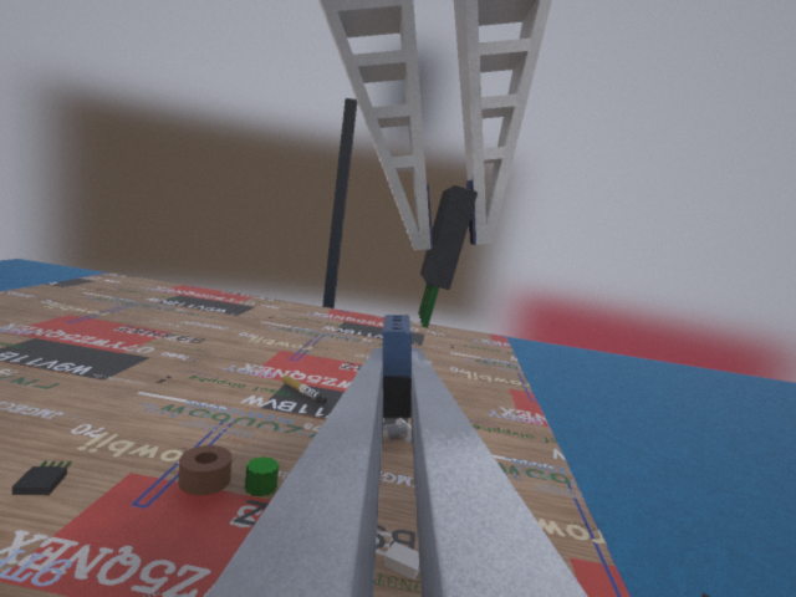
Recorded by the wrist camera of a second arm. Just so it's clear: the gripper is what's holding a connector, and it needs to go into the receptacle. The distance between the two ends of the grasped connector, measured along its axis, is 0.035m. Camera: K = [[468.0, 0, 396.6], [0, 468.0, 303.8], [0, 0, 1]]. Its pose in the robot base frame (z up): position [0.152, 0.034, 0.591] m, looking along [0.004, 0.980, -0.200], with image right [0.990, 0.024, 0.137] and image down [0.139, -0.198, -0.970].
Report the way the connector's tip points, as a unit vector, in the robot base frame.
[-0.12, -0.03, -0.99]

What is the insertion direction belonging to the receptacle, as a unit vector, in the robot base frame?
[0.14, -0.02, -0.99]

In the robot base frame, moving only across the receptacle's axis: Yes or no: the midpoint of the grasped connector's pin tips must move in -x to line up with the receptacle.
yes

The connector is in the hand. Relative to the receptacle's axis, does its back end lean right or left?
right

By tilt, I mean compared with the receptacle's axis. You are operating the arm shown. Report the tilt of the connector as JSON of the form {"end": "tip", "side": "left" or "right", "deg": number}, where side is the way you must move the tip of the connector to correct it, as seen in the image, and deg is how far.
{"end": "tip", "side": "right", "deg": 14.9}

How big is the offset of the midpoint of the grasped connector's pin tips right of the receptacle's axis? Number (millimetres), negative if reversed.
+7.0

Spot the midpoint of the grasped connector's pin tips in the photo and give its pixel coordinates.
[422, 320]

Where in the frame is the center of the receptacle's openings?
[397, 322]

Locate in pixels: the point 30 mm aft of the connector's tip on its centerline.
[453, 210]

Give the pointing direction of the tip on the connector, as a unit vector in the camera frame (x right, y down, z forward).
[-0.26, 0.95, 0.17]

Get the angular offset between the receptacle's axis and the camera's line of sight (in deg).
77.8°

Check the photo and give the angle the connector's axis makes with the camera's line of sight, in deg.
79.3°

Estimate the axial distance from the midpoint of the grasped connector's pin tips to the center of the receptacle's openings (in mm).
1.5 mm

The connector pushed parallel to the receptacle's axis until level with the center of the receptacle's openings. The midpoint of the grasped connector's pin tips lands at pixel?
[422, 326]

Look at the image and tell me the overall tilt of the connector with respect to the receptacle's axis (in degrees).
14.9°
